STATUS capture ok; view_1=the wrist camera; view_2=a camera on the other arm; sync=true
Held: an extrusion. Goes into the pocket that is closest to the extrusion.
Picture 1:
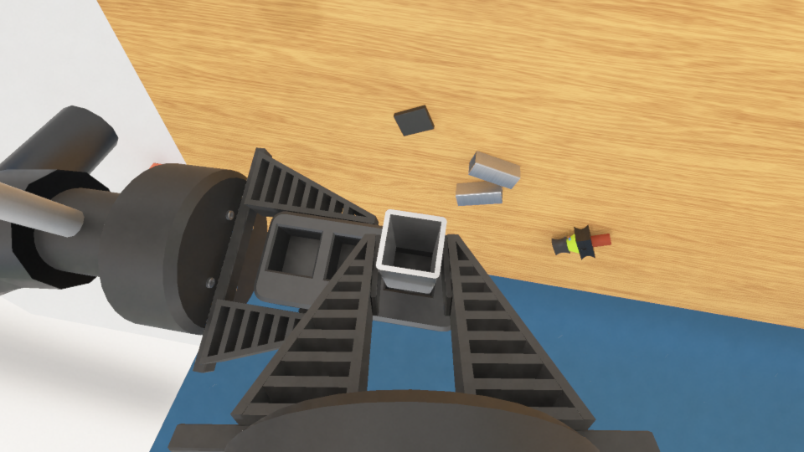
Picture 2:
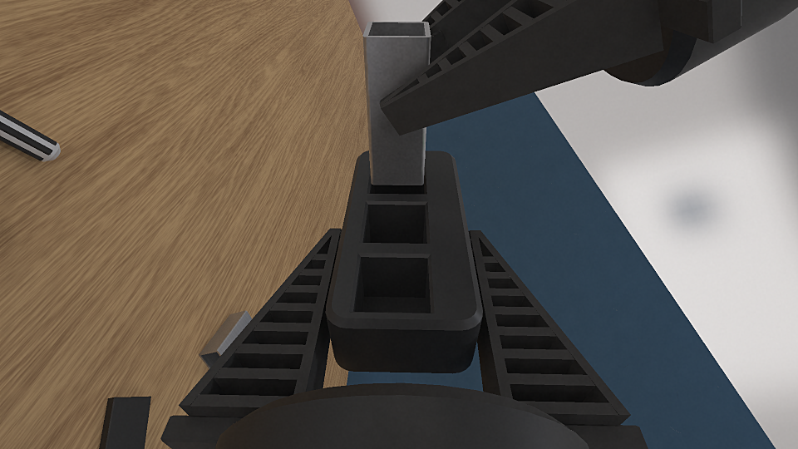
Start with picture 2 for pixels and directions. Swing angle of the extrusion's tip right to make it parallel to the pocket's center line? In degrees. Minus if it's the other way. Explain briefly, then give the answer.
Tip at [397, 171]
50 mm back along its center line: [397, 33]
If it were straight, that would be at [397, 33]
The difference has a component of 0.0 px left
At about 3.2 px/mm, that's 0.0 / 3.2 = 0.0 mm
Its rear end leans asin(0.0 / 50) = 0° that way
Answer: 0
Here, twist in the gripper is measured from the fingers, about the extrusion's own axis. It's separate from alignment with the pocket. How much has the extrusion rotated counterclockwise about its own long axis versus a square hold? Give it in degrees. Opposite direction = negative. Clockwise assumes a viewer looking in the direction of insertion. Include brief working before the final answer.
Across its tip, its midline runs from [372, 170] to [423, 171]
Square in the fingers, that would run from [372, 172] to [422, 169]
So it's rolled about 9° clockwise
Answer: -9
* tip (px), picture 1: [411, 268]
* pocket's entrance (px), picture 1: [411, 269]
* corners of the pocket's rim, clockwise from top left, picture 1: [392, 243], [438, 250], [431, 295], [385, 288]
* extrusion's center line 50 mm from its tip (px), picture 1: [411, 243]
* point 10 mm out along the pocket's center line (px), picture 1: [411, 265]
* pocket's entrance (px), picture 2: [397, 177]
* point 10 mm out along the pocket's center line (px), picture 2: [397, 155]
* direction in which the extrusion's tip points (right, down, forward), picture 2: [0.00, 0.77, 0.64]
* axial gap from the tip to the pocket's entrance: 3.0 mm
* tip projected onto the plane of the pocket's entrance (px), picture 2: [397, 177]
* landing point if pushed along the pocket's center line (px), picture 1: [411, 269]
